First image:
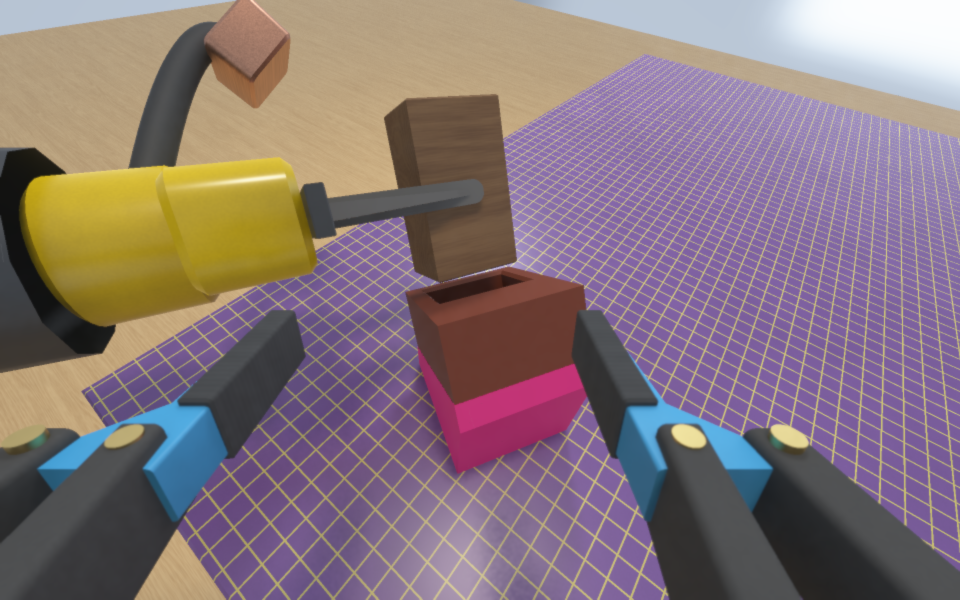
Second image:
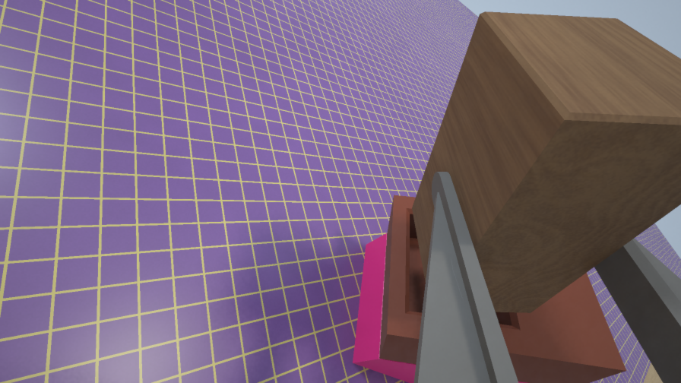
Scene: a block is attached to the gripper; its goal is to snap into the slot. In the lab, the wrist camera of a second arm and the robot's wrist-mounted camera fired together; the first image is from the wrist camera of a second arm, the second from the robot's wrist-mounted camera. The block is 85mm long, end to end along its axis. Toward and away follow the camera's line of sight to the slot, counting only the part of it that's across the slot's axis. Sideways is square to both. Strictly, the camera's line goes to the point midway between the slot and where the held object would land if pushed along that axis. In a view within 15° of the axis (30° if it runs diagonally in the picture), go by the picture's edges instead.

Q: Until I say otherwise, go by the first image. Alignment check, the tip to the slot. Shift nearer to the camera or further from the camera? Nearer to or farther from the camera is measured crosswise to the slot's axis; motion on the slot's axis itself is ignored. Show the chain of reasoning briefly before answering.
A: The first image: tip at [464, 267], slot at [474, 285]
The second image: tip at [463, 255], slot at [455, 260]
Let g be the gap along the axis, d the offset away from the first image's camera, and s the offset to the right in the first image
s ≈ -3.7 mm
In the first image it looks 10.7 mm out along the axis: 0.98 g + 0.22 d = 10.7
In the second image it looks 1.9 mm across the axis (right is positive): -0.98 d - 0.18 s = 1.9
Solving: g = 11.2 mm, d = -1.3 mm
Answer: Further
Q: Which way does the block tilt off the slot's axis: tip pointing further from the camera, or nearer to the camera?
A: Further
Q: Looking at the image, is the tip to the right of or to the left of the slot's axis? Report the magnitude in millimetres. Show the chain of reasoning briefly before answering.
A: Tip at [464, 267], slot at [474, 285]
Gap along the axis ≈ 11.3 mm
Pushed straight in, it lands at [468, 286]
Its miss has a component of 6.3 px to the left
Scale that way ≈ 1.72 px/mm
Offset = 6.3 / 1.72 = 3.7 mm
Answer: Left, 3.7 mm
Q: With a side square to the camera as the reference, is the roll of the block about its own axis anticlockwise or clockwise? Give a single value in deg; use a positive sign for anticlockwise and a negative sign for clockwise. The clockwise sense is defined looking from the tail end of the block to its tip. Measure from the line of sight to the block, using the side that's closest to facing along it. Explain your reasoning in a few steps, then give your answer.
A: Across its tip, its midline runs from [427, 277] to [498, 258]
Square to the camera, that would run from [425, 274] to [504, 261]
So it's rolled about 25° anticlockwise
Answer: +25
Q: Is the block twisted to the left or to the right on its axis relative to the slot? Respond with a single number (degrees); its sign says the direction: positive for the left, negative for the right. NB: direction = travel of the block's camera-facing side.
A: -8
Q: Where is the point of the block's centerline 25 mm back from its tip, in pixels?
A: [457, 224]
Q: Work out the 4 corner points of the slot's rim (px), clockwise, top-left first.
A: [425, 289], [500, 271], [529, 279], [441, 302]
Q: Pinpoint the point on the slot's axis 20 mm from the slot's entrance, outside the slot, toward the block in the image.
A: [468, 251]
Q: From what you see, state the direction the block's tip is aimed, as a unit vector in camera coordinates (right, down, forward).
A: [0.14, 0.94, 0.30]
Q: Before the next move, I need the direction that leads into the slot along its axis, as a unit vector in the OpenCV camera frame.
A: [0.18, 0.95, 0.25]
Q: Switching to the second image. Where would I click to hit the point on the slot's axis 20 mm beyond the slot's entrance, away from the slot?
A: [468, 236]
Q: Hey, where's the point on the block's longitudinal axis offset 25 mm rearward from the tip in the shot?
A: [487, 220]
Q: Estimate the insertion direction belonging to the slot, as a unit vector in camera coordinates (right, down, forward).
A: [0.02, 0.66, 0.75]
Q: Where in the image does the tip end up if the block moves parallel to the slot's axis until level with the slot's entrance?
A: [456, 267]
